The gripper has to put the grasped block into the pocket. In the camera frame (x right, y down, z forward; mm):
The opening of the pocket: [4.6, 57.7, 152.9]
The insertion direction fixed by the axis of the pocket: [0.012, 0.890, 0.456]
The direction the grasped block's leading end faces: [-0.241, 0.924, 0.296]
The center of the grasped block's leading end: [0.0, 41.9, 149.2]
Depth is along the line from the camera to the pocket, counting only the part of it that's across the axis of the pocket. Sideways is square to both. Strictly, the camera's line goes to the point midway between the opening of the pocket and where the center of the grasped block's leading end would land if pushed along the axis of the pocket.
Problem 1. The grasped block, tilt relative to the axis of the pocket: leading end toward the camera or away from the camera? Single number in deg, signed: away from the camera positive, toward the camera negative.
-10

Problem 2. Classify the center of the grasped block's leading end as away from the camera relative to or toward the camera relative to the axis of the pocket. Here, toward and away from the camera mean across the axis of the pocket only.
away

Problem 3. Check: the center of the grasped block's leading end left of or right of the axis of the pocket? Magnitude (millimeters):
4.4 mm left

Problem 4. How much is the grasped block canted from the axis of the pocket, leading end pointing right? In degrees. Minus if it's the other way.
-15
